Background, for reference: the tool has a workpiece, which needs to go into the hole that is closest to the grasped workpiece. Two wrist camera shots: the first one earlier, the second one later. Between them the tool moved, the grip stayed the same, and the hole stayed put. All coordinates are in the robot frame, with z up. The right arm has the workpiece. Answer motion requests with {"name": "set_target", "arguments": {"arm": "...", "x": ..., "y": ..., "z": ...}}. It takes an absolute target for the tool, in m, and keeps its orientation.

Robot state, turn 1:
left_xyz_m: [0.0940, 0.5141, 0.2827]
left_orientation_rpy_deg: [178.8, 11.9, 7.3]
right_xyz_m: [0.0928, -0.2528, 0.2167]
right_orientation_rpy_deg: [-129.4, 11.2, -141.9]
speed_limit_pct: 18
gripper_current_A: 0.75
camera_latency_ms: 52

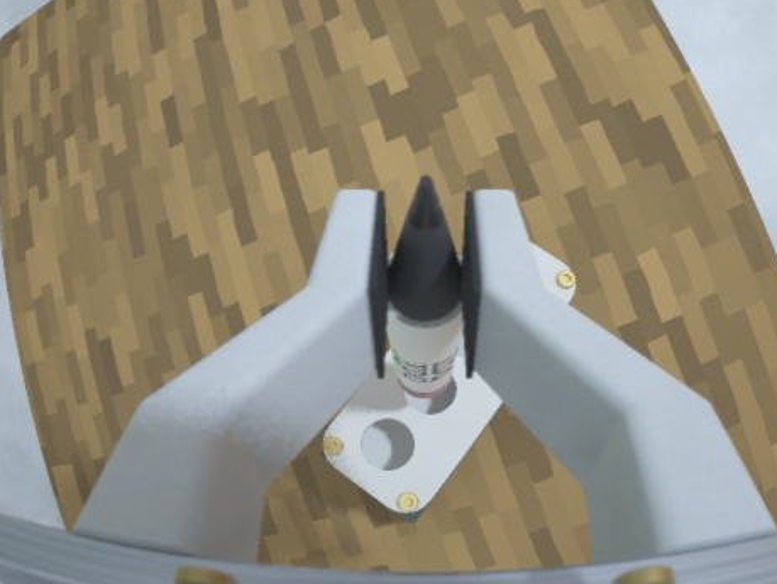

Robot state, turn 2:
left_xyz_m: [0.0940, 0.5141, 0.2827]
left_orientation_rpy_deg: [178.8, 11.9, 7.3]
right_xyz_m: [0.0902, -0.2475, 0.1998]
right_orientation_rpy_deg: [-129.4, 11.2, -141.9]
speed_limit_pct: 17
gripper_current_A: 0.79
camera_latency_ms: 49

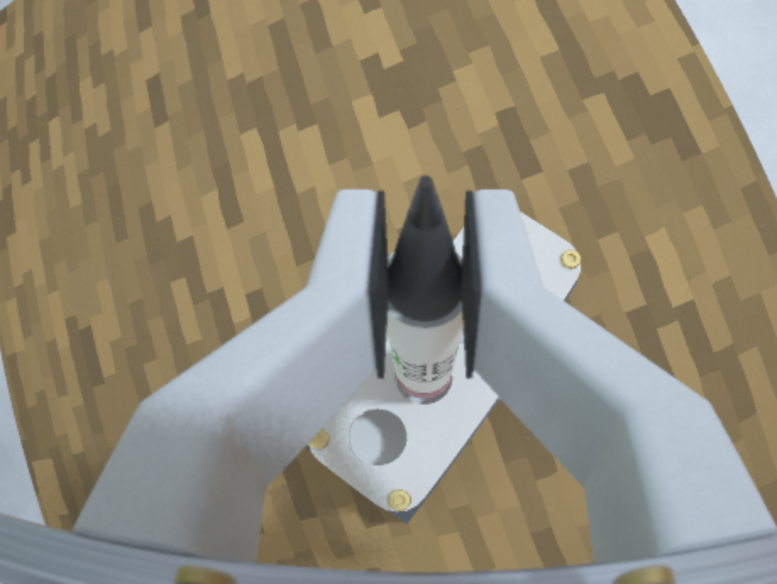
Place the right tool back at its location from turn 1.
{"name": "set_target", "arguments": {"arm": "right", "x": 0.0928, "y": -0.2528, "z": 0.2167}}
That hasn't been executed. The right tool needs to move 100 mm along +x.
{"name": "set_target", "arguments": {"arm": "right", "x": 0.1902, "y": -0.2475, "z": 0.1998}}
